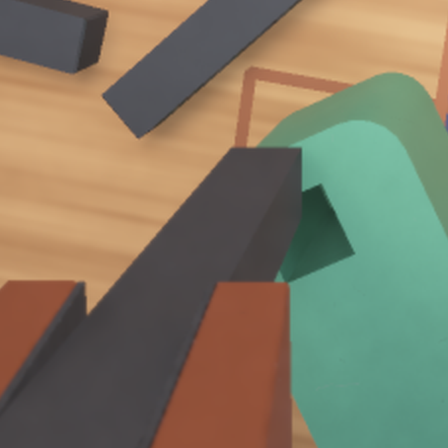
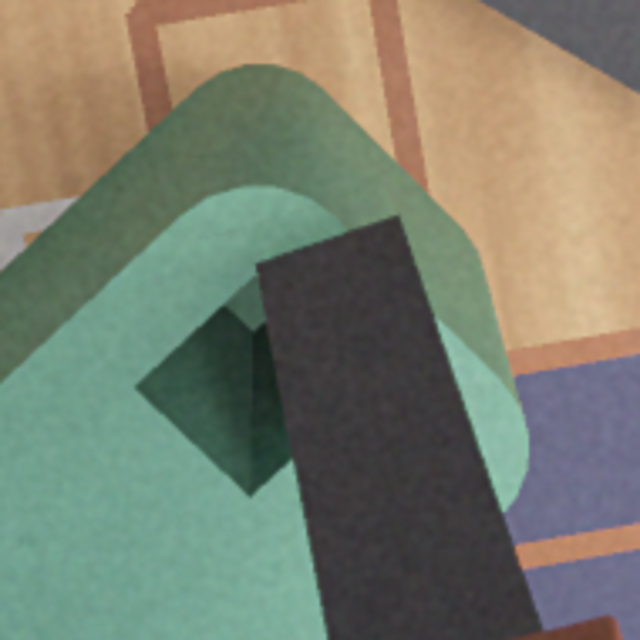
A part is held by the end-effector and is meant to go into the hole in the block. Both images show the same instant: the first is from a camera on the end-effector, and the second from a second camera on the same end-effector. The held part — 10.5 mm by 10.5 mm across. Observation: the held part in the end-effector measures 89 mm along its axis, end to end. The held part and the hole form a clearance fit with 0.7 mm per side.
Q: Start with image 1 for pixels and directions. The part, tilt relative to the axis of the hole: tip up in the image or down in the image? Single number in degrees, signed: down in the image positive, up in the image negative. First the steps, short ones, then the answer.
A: Tip at (267, 181)
50 mm back along its center line: (189, 307)
If it were straight, that would be at (140, 330)
The difference has a component of 24.2 px up in the image
At about 9.56 px/mm, that's 24.2 / 9.56 = 2.5 mm
Its tail end leans asin(2.5 / 50) = 3° that way, so its tip points down in the image
So: 3
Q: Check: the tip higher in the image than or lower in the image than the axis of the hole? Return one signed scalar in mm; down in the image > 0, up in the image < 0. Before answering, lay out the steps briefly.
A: Tip at (267, 181), hole at (303, 234)
Gap along the axis ≈ 2.7 mm
Pushed straight in, it lands at (271, 176)
Its miss has a component of 56.8 px up in the image
Scale that way ≈ 6.43 px/mm
Offset = 56.8 / 6.43 = 8.8 mm
So: -8.8
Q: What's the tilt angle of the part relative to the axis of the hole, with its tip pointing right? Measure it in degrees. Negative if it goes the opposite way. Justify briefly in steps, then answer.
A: Tip at (267, 181)
50 mm back along its center line: (189, 307)
If it were straight, that would be at (140, 330)
The difference has a component of 48.8 px right
At about 9.54 px/mm, that's 48.8 / 9.54 = 5.1 mm
Its tail end leans asin(5.1 / 50) = 6° that way, so its tip points left
So: -6
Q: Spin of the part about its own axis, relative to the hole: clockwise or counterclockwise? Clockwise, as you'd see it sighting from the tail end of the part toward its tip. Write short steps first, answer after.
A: Across its tip, its midline runs from (234, 181) to (299, 181)
Matched to the hole, that would run from (238, 194) to (296, 167)
So it's rolled about 26° clockwise
So: clockwise
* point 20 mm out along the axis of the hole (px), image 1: (270, 287)
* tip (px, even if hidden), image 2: (349, 301)
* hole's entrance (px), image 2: (252, 388)
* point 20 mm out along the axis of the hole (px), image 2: (249, 502)
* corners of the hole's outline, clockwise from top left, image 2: (133, 387), (253, 275), (370, 388), (250, 498)
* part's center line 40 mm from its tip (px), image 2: (429, 597)
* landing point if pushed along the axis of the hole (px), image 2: (348, 288)
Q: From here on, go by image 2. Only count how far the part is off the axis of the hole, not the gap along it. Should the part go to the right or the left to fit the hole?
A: It should go to the left.
